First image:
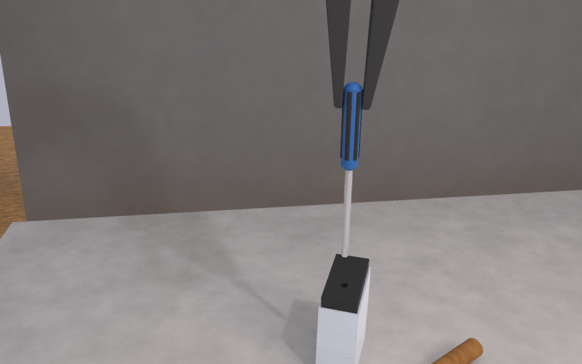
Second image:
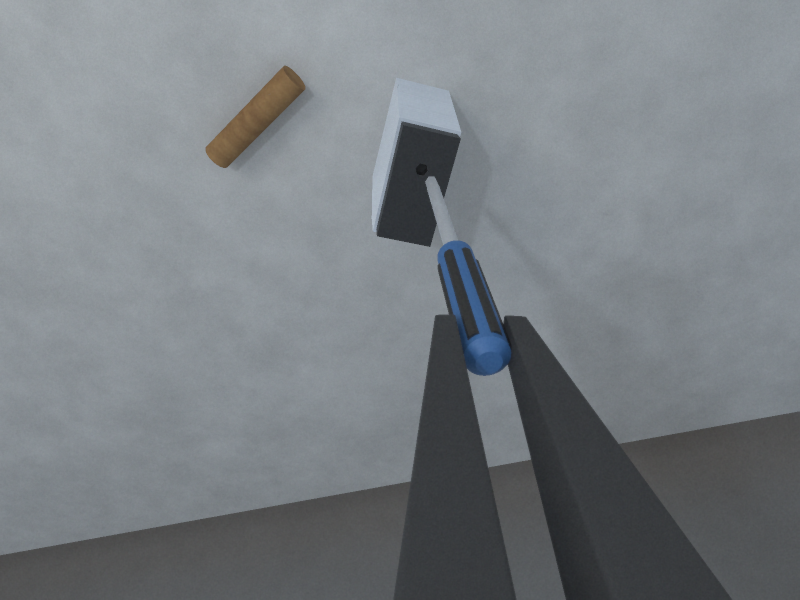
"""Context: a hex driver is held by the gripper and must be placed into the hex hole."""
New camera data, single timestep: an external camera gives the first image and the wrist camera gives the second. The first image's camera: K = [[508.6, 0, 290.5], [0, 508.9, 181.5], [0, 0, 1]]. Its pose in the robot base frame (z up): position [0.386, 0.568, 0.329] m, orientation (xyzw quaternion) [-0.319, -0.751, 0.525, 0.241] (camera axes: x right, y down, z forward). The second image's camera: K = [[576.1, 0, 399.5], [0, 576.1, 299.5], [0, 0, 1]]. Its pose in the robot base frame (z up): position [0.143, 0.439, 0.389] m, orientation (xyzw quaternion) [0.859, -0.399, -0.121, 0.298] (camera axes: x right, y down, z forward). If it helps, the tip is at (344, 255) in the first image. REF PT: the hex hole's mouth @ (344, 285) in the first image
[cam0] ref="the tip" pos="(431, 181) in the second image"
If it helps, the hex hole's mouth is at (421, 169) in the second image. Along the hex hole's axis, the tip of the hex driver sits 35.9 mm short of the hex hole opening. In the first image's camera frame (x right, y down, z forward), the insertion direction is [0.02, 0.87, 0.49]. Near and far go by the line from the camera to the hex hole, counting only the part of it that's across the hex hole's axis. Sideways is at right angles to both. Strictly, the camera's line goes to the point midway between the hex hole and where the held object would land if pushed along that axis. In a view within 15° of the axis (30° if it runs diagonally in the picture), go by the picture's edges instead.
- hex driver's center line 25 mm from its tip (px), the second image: (436, 198)
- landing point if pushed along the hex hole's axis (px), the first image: (343, 287)
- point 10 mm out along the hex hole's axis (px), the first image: (344, 276)
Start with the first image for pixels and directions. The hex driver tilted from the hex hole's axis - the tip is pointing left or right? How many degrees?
1° left
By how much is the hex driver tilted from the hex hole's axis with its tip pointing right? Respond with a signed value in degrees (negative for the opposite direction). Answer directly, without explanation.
-1
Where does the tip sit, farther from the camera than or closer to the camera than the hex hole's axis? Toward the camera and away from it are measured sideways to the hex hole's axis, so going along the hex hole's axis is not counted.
closer
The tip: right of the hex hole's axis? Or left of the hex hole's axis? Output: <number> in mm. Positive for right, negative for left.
-1
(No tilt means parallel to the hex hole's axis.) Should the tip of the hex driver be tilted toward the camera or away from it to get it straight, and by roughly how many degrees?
Away from the camera, 3°
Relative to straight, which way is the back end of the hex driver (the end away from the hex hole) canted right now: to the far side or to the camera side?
Far side
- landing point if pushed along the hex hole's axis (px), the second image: (423, 163)
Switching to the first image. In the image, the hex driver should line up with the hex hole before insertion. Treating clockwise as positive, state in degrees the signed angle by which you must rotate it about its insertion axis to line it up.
+12°
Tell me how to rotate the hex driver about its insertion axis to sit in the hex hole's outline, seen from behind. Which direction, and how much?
Clockwise, 12 degrees
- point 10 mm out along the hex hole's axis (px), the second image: (423, 174)
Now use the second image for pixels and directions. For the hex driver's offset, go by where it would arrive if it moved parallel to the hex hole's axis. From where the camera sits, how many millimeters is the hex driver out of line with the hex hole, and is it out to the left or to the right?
2 mm, to the right
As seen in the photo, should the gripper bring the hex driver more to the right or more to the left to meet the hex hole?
It should bring it more to the left.
